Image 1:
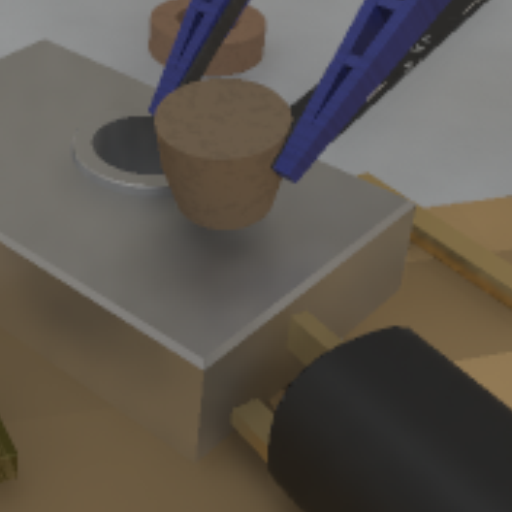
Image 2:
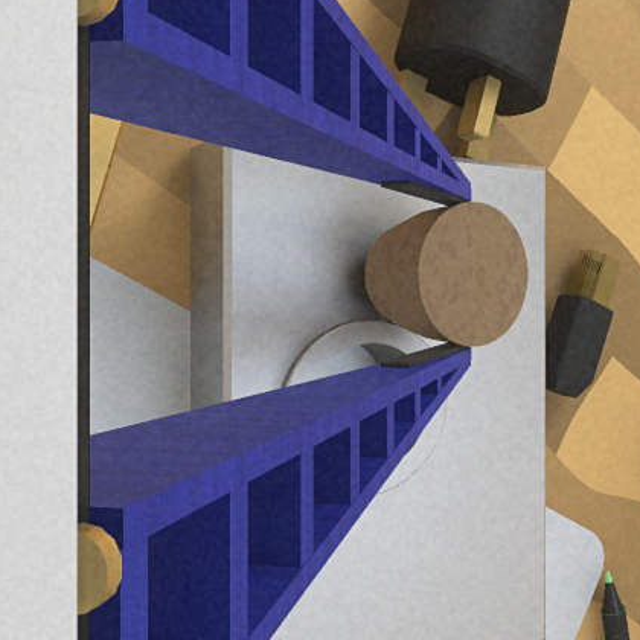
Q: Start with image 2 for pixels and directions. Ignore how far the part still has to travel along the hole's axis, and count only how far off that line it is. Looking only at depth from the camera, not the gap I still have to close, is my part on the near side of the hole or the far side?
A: It's on the far side.

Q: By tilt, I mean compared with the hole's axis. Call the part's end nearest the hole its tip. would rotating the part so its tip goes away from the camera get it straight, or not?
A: yes

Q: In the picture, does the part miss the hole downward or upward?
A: It misses upward in the picture.
